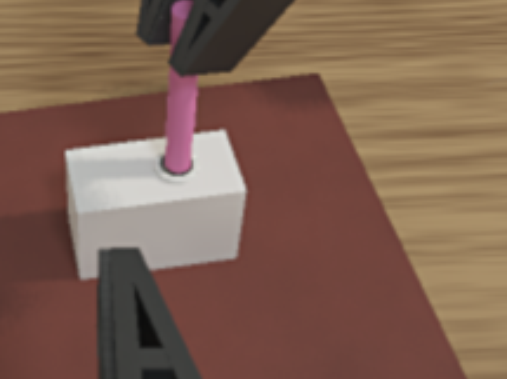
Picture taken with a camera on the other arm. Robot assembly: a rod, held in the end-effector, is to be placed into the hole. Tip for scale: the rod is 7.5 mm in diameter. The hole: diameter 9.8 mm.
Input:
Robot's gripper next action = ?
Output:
It's lined up and straight, so guide it straight in.
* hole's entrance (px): [176, 163]
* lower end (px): [177, 162]
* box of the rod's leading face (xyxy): [164, 152, 191, 172]
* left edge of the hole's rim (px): [159, 162]
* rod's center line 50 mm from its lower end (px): [186, 31]
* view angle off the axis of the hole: 41°
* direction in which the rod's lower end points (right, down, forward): [0.04, 0.72, 0.70]
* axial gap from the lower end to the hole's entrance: 0.2 mm
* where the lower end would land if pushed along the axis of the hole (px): [177, 163]
